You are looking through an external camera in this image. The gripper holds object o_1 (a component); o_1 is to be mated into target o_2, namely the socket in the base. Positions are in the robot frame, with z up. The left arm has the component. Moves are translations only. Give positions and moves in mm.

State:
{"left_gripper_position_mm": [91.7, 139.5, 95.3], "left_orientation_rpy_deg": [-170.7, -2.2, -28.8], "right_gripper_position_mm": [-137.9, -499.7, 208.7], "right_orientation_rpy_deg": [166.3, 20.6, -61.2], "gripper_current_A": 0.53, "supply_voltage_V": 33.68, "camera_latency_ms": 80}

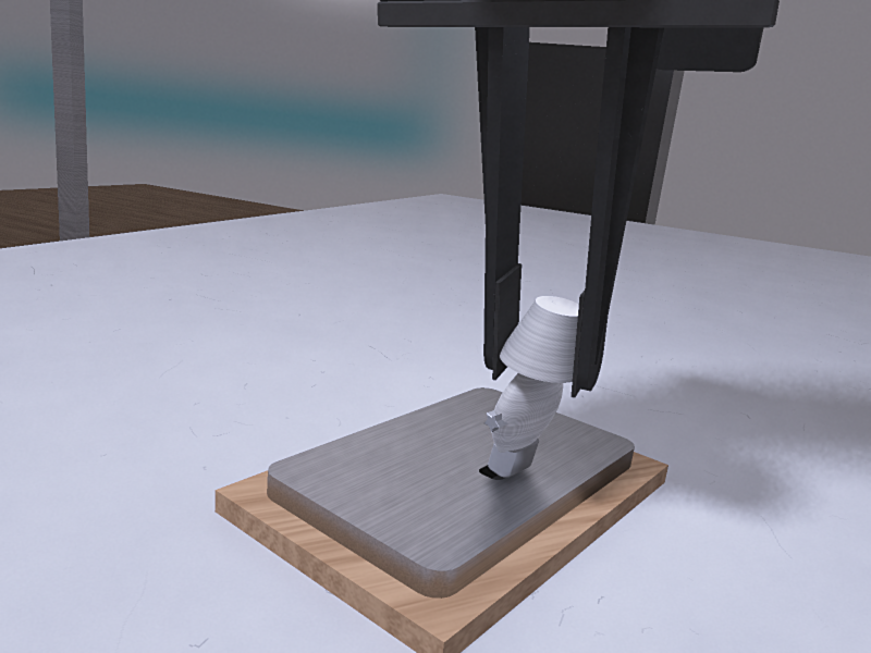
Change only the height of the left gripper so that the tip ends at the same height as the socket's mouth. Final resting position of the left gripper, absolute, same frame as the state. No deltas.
[91.7, 139.5, 93.2]
